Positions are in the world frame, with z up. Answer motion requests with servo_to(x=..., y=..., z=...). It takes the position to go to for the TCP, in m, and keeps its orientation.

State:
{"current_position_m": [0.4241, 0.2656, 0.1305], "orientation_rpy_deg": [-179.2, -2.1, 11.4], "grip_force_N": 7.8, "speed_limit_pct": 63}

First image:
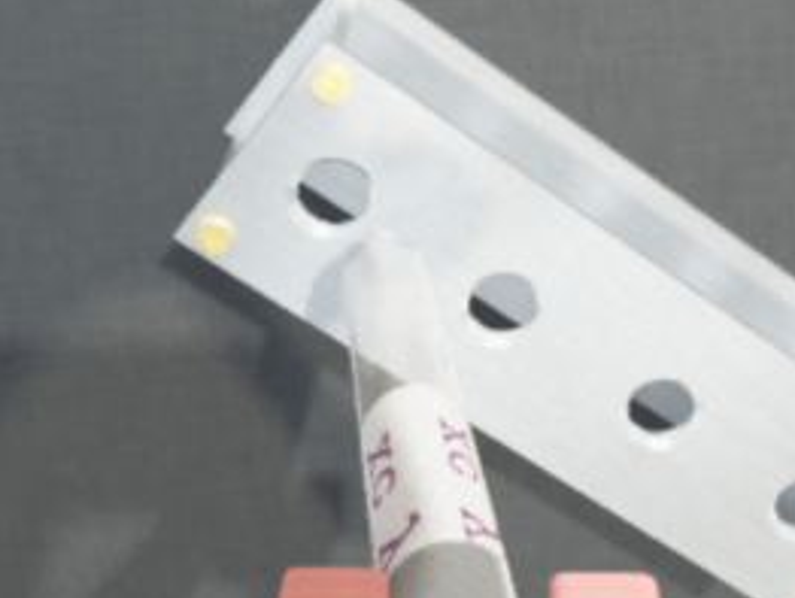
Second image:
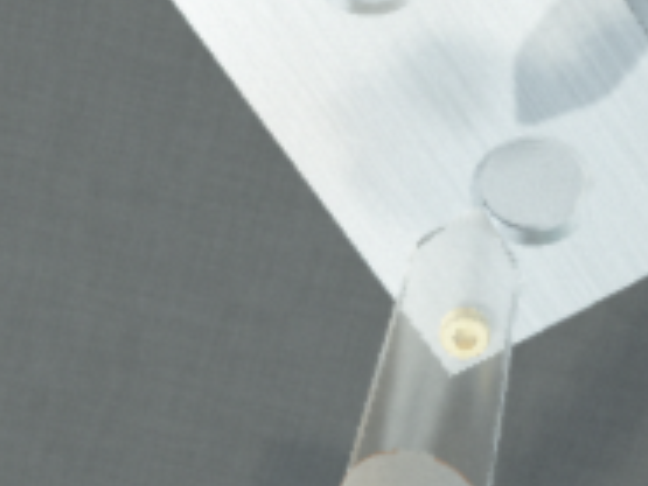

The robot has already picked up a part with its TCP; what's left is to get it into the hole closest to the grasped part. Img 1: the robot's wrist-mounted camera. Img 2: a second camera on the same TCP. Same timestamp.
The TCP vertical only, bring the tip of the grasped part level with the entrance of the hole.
servo_to(x=0.4241, y=0.2656, z=0.1182)
